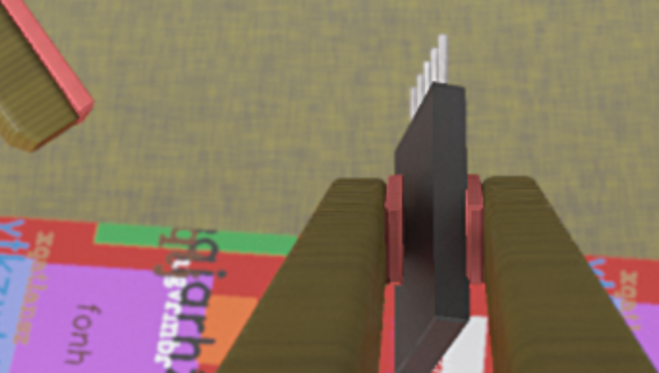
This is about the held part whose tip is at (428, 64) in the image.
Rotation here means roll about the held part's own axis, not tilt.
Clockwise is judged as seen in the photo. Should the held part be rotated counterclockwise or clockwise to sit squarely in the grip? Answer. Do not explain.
counterclockwise
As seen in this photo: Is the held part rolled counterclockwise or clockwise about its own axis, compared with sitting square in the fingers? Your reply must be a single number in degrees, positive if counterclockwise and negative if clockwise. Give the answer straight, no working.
-18
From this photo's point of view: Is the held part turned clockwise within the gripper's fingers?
yes
